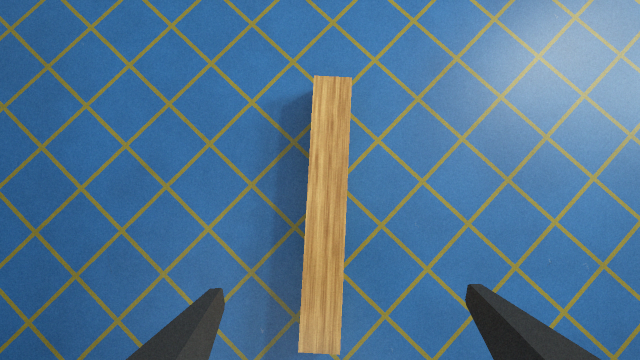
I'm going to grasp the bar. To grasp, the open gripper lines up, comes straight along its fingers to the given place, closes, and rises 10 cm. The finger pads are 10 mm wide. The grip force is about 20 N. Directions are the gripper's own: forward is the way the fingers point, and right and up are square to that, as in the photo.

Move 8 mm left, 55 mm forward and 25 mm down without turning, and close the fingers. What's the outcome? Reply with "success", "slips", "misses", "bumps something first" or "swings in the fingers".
success

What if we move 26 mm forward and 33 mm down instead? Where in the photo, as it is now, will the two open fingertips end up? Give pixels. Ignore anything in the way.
(245, 311) and (436, 308)

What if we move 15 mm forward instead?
(232, 275) and (452, 271)

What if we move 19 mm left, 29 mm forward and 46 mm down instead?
(216, 325) and (399, 322)
